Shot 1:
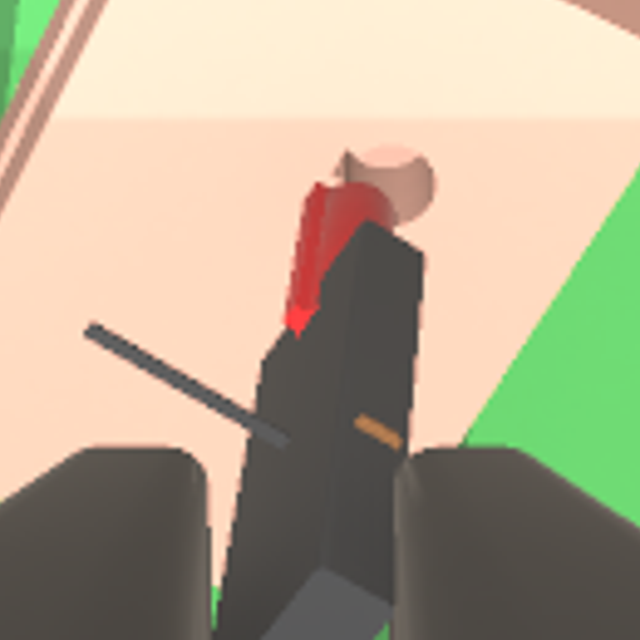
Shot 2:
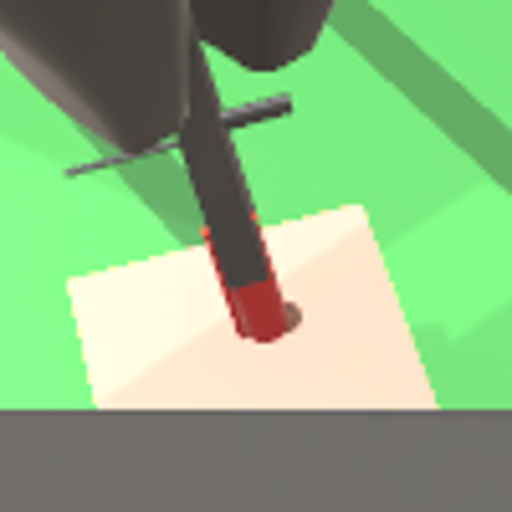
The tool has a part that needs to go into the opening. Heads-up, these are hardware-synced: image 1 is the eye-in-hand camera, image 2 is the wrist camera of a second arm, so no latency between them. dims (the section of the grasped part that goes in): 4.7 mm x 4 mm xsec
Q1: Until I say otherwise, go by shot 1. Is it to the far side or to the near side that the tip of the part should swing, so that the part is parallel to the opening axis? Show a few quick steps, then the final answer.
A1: Tip at (355, 213)
30 mm back along its center line: (309, 550)
If it were straight, that would be at (372, 572)
The difference has a component of 23.4 px to the near side
At about 19.92 px/mm, that's 23.4 / 19.92 = 1.2 mm
Its tail end leans asin(1.2 / 30) = 2° that way, so its tip points to the far side
Answer: Near side
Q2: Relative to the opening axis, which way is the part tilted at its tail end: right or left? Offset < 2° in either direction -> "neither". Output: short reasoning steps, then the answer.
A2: Tip at (355, 213)
30 mm back along its center line: (309, 550)
If it were straight, that would be at (372, 572)
The difference has a component of 61.4 px left
At about 24.65 px/mm, that's 61.4 / 24.65 = 2.5 mm
Its tail end leans asin(2.5 / 30) = 5° that way, so its tip points right
Answer: Left
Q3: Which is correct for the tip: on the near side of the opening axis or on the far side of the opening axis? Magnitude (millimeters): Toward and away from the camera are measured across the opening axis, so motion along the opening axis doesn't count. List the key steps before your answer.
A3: Shot 1: tip at (355, 213), opening at (390, 186)
Shot 2: tip at (268, 329), opening at (277, 319)
Let g be the gap along the axis, d the offset away from shot 1's camera, and s the offset to the right in shot 1
s ≈ -1.8 mm
In shot 1 it looks 1.2 mm out along the axis: 0.47 g + 0.88 d + 0.01 s = 1.2
In shot 2 it looks -0.7 mm out along the axis: 0.74 g - 0.55 d + 0.39 s = -0.7
Solving: g = 0.7 mm, d = 1.0 mm
Answer: 1.0 mm to the far side
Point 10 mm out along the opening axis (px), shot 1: (397, 289)
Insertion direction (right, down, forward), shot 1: [-0.01, -0.61, 0.79]
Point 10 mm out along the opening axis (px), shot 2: (261, 235)
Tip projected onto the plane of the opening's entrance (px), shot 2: (270, 335)
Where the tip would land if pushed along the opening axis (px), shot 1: (355, 206)
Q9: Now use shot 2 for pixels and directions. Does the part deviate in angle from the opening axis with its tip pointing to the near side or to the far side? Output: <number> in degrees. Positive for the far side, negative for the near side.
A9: 1
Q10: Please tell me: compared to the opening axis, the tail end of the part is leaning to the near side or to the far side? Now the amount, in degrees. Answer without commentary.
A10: 1° to the near side
